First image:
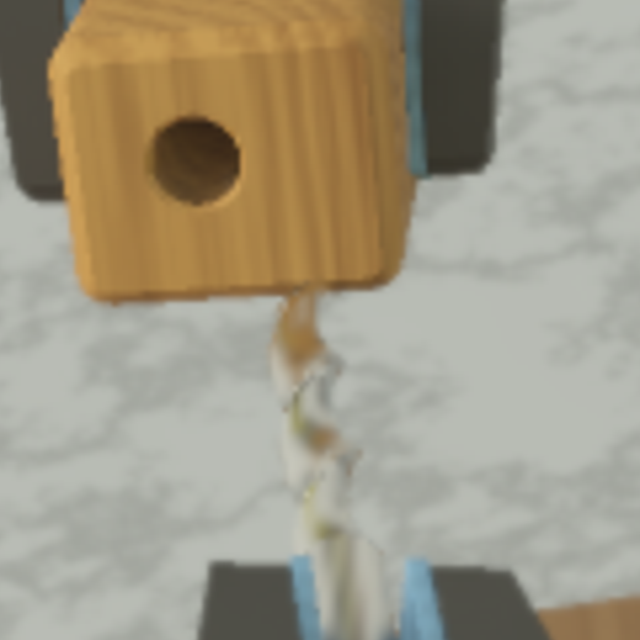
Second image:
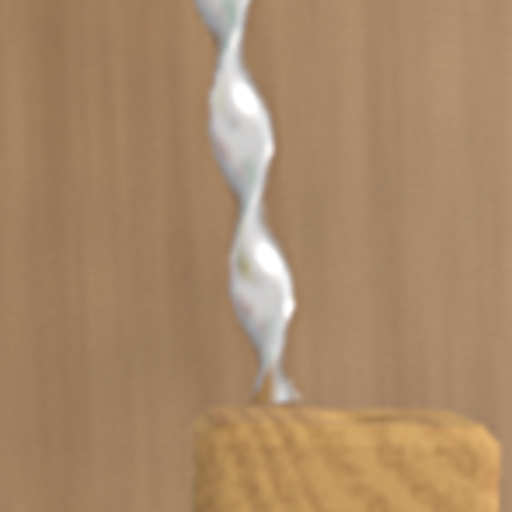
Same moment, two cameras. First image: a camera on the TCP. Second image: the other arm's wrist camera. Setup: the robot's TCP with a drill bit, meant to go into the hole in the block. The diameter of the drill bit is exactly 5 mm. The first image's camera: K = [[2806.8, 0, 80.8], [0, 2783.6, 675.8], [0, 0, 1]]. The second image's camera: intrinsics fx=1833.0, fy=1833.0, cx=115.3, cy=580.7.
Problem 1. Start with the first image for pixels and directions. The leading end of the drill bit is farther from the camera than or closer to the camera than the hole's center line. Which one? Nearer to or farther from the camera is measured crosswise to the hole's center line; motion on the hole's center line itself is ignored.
Farther
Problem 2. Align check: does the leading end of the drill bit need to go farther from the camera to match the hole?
No
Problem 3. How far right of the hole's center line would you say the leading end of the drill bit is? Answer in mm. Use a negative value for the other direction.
9.5
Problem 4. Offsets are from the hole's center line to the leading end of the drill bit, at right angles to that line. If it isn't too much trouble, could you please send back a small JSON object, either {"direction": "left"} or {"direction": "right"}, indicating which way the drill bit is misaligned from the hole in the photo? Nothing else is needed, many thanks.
{"direction": "right"}
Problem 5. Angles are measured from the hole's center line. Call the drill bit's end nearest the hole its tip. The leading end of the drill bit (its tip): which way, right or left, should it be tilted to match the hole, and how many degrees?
Right, 9°
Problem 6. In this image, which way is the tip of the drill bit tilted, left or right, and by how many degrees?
Left, 9 degrees
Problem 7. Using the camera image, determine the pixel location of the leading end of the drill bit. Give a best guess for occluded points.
[299, 304]
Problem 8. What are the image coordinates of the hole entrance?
[195, 164]
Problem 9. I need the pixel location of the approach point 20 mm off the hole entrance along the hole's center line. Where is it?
[152, 272]
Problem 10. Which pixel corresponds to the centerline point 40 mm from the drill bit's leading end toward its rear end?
[344, 599]
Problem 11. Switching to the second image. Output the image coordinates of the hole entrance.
[364, 417]
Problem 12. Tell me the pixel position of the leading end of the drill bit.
[275, 401]
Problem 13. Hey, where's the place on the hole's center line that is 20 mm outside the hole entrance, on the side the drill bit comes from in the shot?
[373, 151]
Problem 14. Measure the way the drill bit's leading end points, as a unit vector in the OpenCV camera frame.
[0.14, 0.98, 0.11]
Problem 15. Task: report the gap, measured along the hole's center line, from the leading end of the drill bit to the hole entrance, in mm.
0.4 mm
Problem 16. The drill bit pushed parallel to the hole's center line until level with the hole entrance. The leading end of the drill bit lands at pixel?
[275, 406]
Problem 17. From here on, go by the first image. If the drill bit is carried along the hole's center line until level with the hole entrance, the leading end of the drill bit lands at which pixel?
[299, 302]
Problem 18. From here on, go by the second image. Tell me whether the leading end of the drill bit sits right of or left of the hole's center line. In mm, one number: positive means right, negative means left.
-7.0
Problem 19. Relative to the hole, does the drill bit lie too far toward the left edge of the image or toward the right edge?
It lies too far toward the left edge.
